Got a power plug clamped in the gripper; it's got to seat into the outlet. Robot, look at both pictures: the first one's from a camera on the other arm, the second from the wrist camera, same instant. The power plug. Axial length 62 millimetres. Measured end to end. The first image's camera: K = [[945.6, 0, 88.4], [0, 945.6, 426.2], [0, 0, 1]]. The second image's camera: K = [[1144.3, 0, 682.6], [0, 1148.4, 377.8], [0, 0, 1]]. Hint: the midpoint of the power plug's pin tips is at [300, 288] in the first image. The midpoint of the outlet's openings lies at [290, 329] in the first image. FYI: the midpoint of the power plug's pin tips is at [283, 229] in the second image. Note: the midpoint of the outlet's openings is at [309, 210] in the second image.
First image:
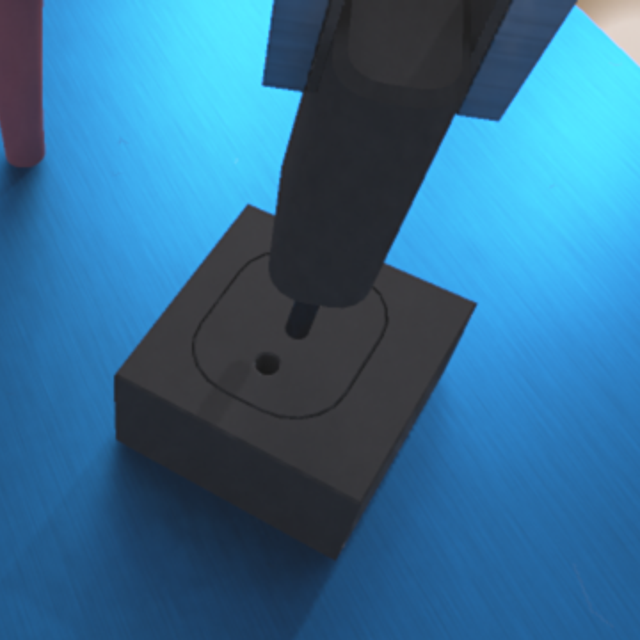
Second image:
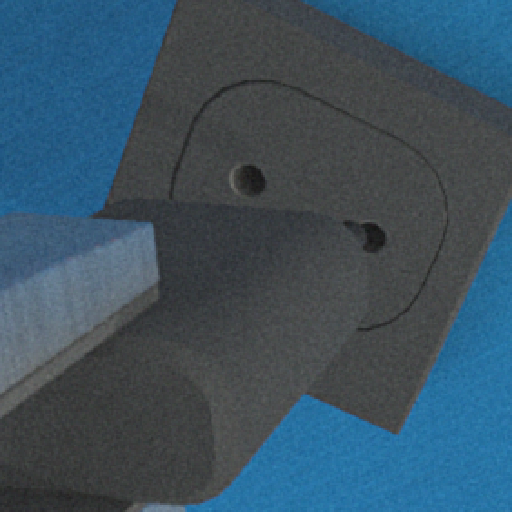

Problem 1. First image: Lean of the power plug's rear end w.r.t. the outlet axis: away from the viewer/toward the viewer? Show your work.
Leading end at [300, 288]
50 mm back along its center line: [380, 74]
If it were straight, that would be at [355, 57]
The difference has a component of 11.6 px toward the viewer
At about 4.75 px/mm, that's 11.6 / 4.75 = 2.4 mm
Its rear end leans asin(2.4 / 50) = 3° that way, so its leading end points away from the viewer
Answer: Toward
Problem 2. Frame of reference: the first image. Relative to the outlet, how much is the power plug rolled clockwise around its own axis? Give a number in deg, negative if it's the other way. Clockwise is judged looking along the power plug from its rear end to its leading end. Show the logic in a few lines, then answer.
Across its leading end, its midline runs from [289, 286] to [312, 290]
Matched to the outlet, that would run from [290, 283] to [311, 293]
So it's rolled about 23° anticlockwise
Answer: -23
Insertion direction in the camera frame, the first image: [0.04, 0.52, 0.85]
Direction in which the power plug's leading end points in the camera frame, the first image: [-0.02, 0.46, 0.89]
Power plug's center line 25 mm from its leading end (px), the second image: [210, 288]
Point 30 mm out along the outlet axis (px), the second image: [243, 258]
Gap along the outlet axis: 12.8 mm
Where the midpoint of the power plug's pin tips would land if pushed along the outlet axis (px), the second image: [308, 210]
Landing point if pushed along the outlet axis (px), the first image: [291, 330]
